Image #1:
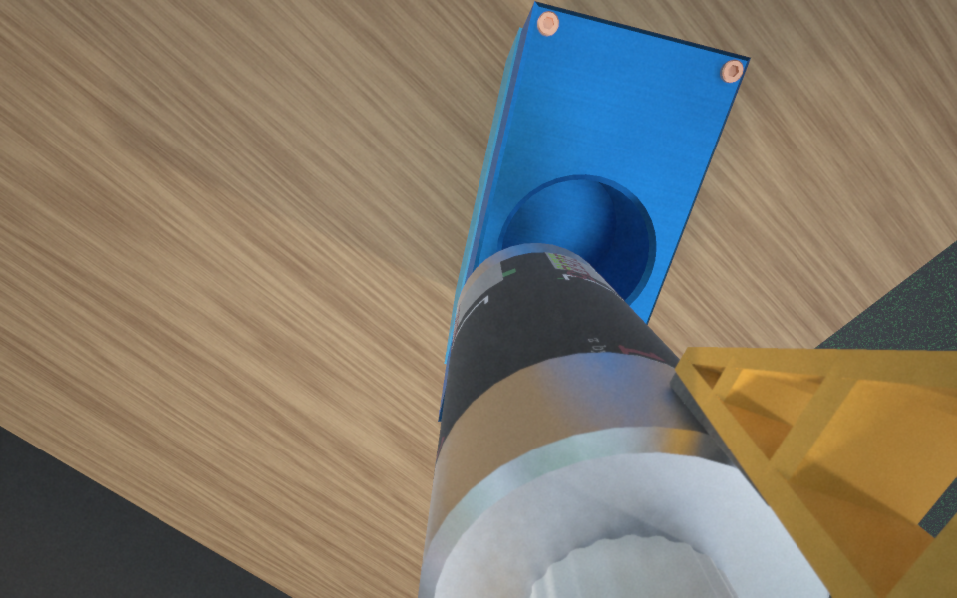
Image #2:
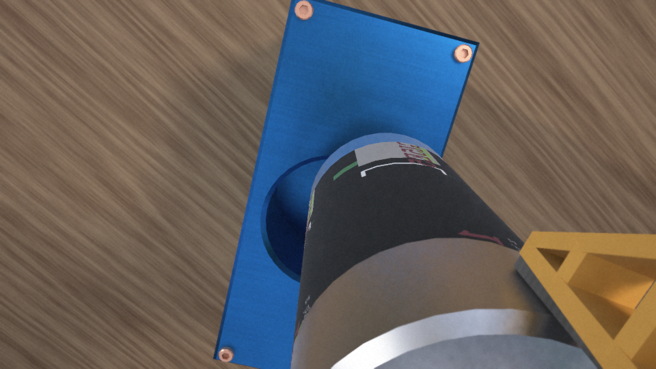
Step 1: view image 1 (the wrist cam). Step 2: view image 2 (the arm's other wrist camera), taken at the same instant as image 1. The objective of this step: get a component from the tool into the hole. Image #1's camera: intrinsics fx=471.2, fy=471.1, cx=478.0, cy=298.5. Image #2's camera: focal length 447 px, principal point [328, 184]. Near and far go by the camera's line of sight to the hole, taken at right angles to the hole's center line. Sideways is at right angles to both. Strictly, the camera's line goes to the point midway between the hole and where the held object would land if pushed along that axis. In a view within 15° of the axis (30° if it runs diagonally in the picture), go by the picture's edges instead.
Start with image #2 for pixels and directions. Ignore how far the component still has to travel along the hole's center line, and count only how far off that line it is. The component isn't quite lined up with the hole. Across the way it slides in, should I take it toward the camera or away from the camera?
away

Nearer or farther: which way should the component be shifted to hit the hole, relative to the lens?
Farther

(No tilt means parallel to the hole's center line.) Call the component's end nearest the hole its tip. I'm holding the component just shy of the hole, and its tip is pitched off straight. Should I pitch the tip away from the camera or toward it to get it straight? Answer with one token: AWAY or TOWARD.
AWAY

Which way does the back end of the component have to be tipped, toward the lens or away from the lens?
Toward the lens

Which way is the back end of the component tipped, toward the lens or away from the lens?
Away from the lens

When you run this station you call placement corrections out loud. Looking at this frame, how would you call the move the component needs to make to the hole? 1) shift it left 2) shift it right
1

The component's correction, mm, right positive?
-20.6 mm
